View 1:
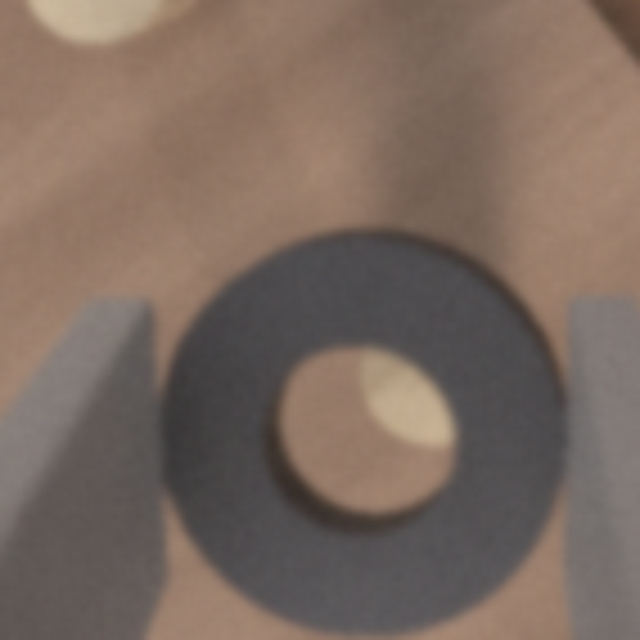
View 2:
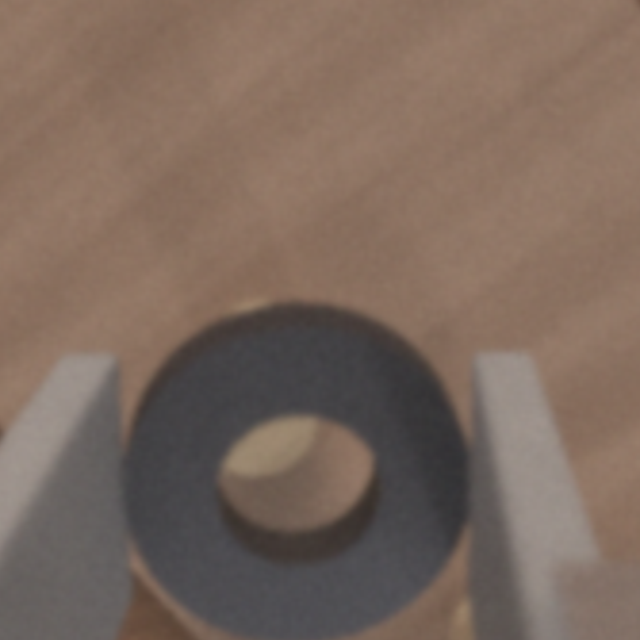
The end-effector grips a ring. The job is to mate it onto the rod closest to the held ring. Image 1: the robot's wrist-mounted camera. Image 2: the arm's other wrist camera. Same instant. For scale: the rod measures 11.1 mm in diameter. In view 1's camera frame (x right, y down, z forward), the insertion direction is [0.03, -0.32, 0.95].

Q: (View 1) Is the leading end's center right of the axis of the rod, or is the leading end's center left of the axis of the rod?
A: Left

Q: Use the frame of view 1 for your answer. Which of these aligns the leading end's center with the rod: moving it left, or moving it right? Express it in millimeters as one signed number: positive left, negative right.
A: -3.6

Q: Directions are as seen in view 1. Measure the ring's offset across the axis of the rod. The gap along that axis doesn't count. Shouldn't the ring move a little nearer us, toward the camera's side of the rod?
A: Yes

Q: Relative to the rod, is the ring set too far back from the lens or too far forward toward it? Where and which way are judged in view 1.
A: Too far back from the lens, 1.1 mm.
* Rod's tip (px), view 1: (434, 375)
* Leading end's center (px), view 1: (372, 422)
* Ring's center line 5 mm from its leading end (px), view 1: (360, 438)
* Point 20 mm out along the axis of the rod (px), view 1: (419, 455)
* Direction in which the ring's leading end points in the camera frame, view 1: [0.11, -0.24, 0.96]
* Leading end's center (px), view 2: (294, 460)
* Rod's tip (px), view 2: (254, 417)
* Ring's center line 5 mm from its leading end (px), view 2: (298, 486)
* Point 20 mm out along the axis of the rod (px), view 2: (243, 500)
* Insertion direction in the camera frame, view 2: [-0.03, -0.37, 0.93]
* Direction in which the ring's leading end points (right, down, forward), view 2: [-0.11, -0.44, 0.89]
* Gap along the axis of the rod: 11.8 mm
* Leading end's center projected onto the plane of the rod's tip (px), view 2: (297, 414)
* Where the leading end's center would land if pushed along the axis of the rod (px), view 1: (384, 378)
